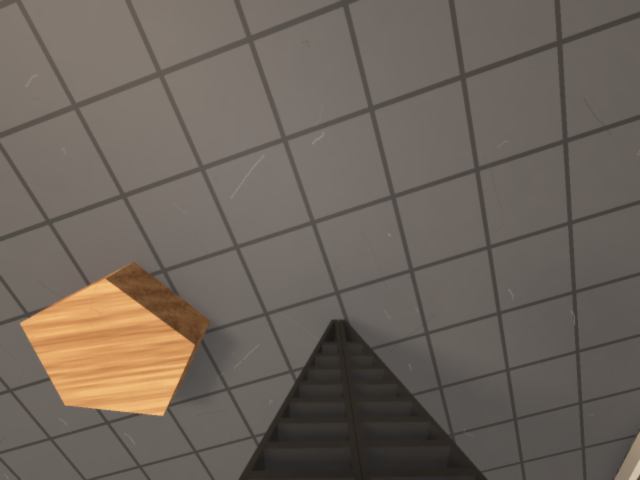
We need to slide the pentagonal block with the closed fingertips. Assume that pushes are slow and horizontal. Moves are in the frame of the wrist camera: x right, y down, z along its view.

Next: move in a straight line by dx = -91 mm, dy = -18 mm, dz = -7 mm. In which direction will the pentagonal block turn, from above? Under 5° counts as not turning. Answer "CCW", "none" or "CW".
CCW

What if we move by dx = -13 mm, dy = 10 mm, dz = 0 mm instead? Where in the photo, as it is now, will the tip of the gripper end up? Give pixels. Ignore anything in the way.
[309, 352]
